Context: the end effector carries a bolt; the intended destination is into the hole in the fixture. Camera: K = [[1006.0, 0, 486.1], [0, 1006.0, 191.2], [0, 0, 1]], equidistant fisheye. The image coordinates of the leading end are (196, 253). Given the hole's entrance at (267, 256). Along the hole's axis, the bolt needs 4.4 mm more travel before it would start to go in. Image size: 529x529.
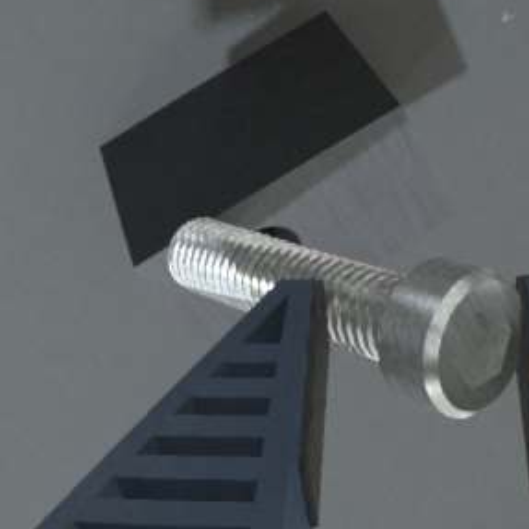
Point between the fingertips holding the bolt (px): (420, 310)
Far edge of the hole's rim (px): (277, 281)
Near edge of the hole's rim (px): (256, 230)
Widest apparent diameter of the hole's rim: 74 px
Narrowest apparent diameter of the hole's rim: 56 px
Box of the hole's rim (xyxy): [232, 226, 302, 285]
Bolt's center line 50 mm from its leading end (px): (421, 327)
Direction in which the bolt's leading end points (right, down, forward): [-0.77, -0.14, 0.63]
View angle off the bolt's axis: 36°
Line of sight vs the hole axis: 41°
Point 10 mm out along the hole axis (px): (285, 292)
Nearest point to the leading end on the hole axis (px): (275, 272)
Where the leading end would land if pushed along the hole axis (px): (190, 237)
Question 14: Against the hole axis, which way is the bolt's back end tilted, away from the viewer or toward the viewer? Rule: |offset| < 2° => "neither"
Toward
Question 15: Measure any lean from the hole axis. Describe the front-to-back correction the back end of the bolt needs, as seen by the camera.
Leaning away from the camera
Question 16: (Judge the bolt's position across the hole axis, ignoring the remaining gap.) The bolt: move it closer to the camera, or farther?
Farther
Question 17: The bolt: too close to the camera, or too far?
Too close
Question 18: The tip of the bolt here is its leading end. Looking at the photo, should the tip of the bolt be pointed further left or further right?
It should be pointed further right.
